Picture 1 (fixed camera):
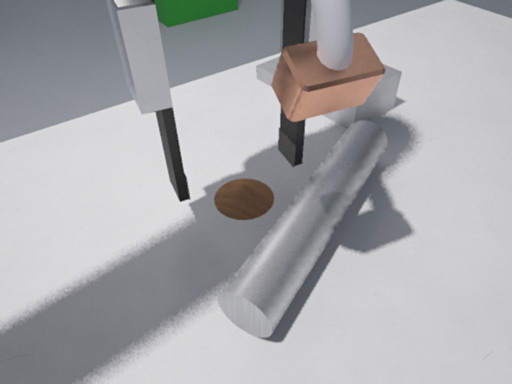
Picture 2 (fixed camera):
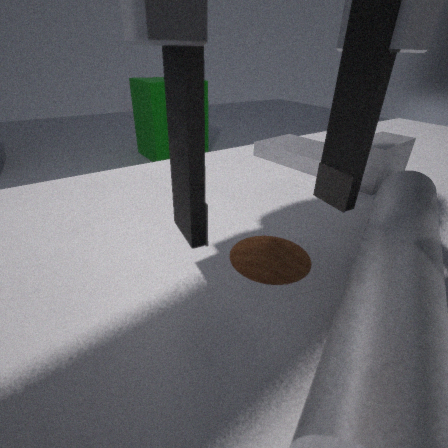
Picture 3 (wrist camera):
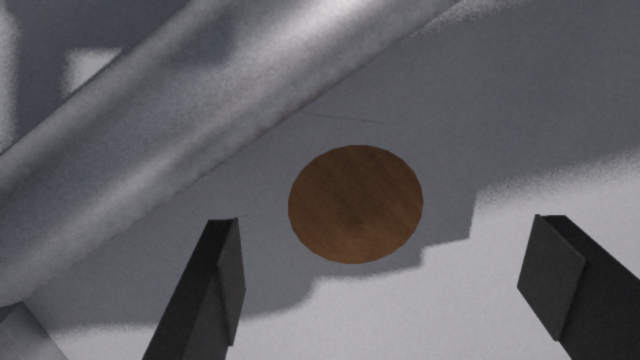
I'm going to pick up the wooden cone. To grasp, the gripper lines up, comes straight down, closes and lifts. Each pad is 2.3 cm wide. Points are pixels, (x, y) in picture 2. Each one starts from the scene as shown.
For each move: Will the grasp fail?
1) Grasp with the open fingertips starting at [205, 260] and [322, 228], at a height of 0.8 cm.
Yes.
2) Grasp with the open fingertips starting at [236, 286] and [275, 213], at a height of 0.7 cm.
Yes.
